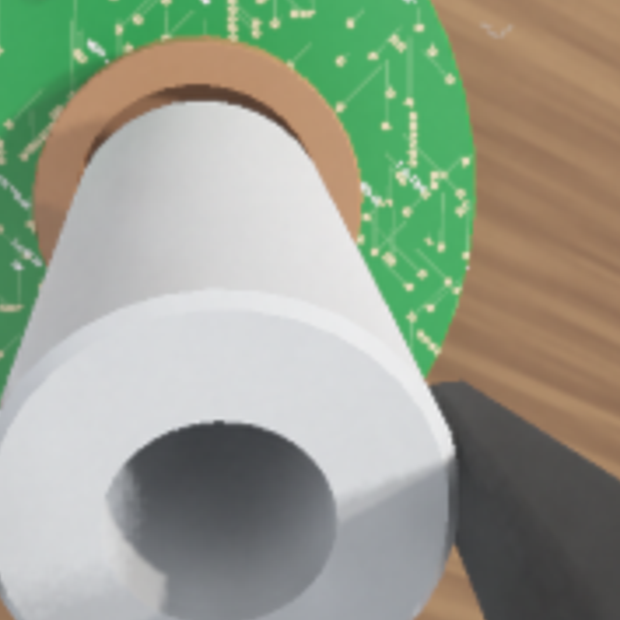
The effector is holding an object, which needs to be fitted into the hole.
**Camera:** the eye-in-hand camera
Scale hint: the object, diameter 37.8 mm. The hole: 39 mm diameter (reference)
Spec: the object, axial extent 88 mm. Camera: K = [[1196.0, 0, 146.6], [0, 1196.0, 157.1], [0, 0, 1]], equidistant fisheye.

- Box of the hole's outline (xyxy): [75, 85, 319, 324]
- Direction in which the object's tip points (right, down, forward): [0.03, -0.20, 0.98]
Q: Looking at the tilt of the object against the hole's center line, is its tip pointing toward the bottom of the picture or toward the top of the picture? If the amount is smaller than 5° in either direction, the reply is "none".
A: none
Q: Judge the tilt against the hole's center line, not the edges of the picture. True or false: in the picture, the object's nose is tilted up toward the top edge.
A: True
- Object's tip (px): (200, 229)
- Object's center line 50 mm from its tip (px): (208, 352)
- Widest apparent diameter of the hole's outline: 246 px
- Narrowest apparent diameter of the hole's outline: 239 px
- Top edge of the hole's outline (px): (198, 84)
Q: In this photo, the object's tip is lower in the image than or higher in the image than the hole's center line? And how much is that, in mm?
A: 0 mm
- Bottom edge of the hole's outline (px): (196, 325)
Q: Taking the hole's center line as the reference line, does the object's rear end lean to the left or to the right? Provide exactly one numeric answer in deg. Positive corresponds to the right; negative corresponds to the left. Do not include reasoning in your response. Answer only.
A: 0
